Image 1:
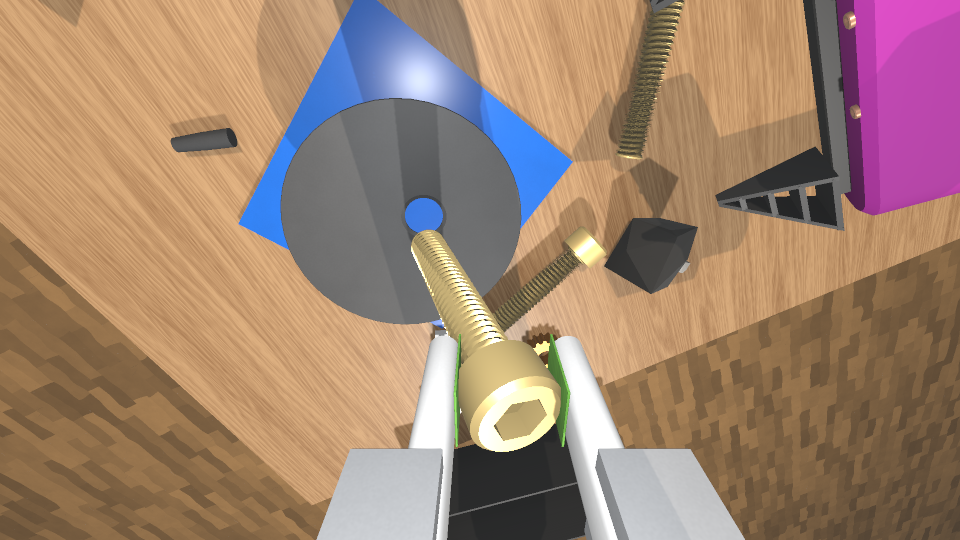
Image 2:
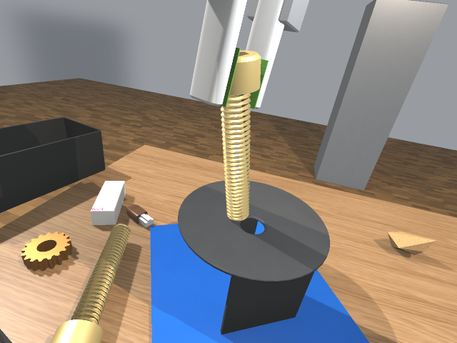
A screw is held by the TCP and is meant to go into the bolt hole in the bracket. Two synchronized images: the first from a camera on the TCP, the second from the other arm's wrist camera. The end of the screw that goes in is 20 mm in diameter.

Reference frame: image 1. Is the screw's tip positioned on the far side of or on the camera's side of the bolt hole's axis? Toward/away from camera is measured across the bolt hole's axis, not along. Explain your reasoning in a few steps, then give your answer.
Image 1: leading end at (427, 244), bolt hole at (424, 216)
Image 2: leading end at (238, 213), bolt hole at (252, 224)
Let g be the gap along the axis, d the offset away from image 1's camera, and s the offset to the right in image 1
s ≈ 1.3 mm
In image 1 it looks 15.7 mm out along the axis: 0.31 g + 0.95 d - 0.01 s = 15.7
In image 2 it looks 6.4 mm out along the axis: 0.78 g + 0.27 d - 0.56 s = 6.4
Solving: g = 3.8 mm, d = 15.3 mm
=> far side

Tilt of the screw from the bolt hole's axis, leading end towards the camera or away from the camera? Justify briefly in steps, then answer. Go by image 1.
Leading end at (427, 244)
50 mm back along its center line: (451, 289)
If it were straight, that would be at (429, 286)
The difference has a component of 5.3 px away from the camera
At about 1.91 px/mm, that's 5.3 / 1.91 = 2.8 mm
Its rear end leans asin(2.8 / 50) = 3° that way, so its leading end points towards the camera
=> towards

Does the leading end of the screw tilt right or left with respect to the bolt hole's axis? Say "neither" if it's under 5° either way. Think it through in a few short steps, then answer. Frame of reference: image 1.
Leading end at (427, 244)
50 mm back along its center line: (451, 289)
If it were straight, that would be at (429, 286)
The difference has a component of 21.8 px right
At about 2.19 px/mm, that's 21.8 / 2.19 = 10.0 mm
Its rear end leans asin(10.0 / 50) = 12° that way, so its leading end points left
=> left
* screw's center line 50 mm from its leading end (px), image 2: (236, 165)
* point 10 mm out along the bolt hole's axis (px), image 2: (254, 215)
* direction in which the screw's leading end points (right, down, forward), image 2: [0.04, 0.82, 0.56]
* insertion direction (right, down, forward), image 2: [-0.13, 0.88, 0.46]
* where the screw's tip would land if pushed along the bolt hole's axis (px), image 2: (237, 217)
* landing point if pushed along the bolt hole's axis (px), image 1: (427, 242)

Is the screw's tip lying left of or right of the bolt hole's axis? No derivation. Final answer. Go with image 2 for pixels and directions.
left
